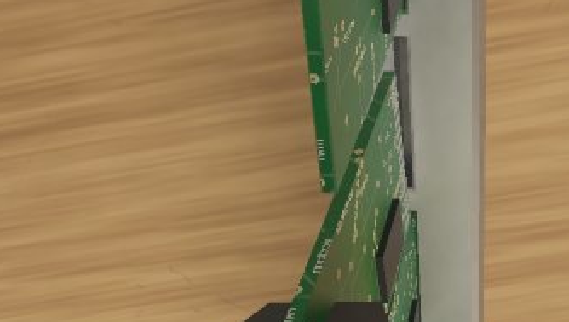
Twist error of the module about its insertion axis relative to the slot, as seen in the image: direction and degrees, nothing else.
counterclockwise 3°

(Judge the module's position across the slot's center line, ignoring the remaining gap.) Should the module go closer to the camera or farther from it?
Closer
